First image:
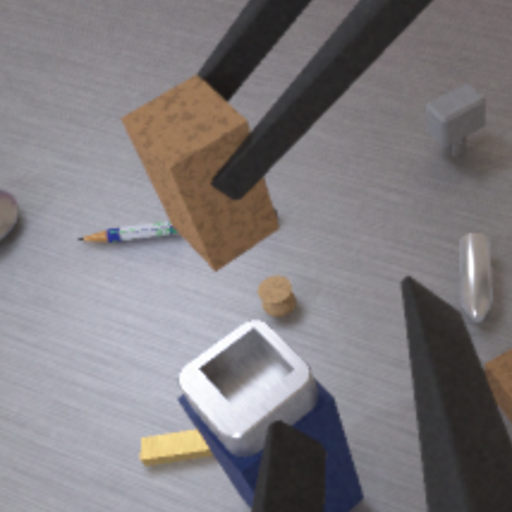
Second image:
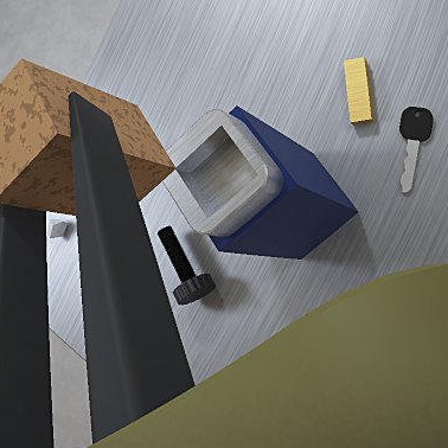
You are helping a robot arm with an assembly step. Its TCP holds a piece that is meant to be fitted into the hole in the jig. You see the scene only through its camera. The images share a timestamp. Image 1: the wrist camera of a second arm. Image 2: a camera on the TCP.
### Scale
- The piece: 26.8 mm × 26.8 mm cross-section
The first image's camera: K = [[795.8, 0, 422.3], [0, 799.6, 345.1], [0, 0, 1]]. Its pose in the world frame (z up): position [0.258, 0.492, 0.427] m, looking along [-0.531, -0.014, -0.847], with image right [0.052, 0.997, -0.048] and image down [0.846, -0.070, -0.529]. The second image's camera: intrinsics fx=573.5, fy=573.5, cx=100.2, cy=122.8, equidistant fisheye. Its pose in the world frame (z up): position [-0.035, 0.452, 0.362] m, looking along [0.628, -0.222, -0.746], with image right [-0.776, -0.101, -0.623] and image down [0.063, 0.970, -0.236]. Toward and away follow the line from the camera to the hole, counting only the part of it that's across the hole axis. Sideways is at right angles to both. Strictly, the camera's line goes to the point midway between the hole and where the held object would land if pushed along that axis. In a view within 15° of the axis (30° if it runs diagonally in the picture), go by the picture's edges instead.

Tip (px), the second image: (127, 163)
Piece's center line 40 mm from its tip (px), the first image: (193, 144)
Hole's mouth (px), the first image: (246, 368)

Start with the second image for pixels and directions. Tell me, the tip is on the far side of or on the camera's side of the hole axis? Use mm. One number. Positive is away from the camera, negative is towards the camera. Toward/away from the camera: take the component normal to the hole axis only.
-13

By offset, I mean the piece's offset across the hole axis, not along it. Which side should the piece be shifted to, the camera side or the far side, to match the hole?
The far side, 13 mm.
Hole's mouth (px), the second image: (215, 171)

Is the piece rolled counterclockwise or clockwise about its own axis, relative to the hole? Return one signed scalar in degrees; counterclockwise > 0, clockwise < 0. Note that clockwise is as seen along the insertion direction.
-1.4

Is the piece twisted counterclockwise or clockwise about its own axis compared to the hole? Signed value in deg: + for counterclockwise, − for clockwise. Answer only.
-1.4
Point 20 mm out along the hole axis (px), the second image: (192, 163)
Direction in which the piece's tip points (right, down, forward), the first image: [0.03, 0.50, 0.86]
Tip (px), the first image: (225, 227)
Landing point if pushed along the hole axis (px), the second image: (233, 195)
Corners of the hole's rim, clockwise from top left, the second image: (175, 168), (221, 125), (258, 175), (207, 219)
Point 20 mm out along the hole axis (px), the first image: (234, 343)

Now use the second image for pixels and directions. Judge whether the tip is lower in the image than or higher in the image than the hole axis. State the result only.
Lower
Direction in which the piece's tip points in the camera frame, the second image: [0.65, 0.22, 0.73]
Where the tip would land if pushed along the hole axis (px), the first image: (272, 346)
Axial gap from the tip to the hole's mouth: 78 mm

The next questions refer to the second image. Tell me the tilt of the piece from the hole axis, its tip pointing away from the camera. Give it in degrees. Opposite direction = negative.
-1.6

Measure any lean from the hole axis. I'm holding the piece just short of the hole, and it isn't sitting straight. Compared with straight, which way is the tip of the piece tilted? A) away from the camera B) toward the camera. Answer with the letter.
B
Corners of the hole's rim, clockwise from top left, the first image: (197, 368), (253, 326), (295, 369), (238, 413)
